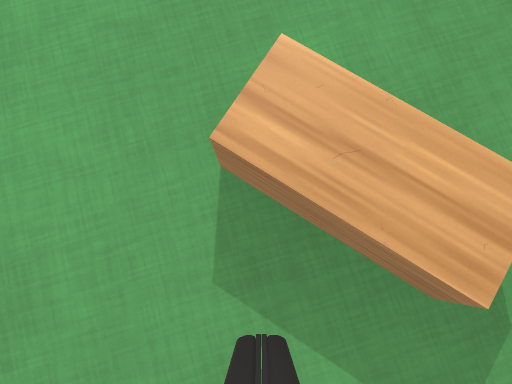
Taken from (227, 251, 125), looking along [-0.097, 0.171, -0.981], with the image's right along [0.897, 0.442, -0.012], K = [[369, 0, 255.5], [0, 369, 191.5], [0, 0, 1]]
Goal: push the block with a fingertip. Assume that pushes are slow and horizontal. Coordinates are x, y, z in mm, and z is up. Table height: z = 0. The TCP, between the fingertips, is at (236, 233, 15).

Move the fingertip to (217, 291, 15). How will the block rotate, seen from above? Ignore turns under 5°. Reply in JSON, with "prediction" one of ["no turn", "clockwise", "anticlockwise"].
{"prediction": "clockwise"}
